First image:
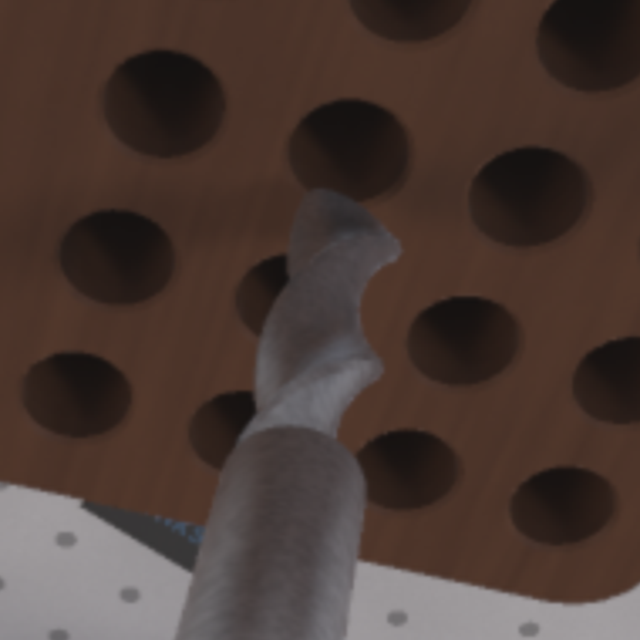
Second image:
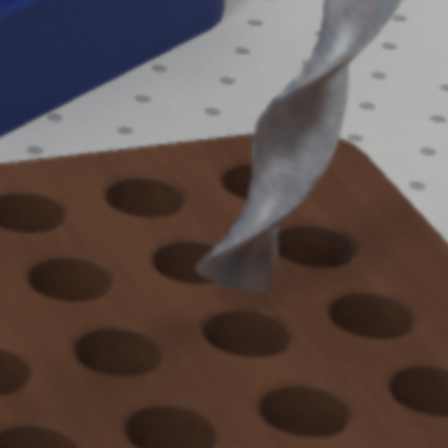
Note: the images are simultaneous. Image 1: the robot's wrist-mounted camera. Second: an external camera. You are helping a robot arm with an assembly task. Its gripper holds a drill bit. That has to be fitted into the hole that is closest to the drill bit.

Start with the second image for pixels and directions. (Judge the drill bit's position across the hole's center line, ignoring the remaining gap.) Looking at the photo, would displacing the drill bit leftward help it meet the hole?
No

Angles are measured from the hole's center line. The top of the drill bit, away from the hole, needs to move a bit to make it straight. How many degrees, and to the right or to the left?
14° to the left

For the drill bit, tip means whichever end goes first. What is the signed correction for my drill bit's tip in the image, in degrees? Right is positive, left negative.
14°

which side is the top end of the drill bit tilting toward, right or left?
right

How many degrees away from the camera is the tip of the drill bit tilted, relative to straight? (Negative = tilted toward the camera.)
5°

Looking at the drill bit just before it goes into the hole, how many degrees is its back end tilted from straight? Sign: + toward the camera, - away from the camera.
+5°

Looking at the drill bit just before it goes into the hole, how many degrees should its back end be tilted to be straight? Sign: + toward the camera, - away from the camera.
-5°

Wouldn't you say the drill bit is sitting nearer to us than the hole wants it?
No
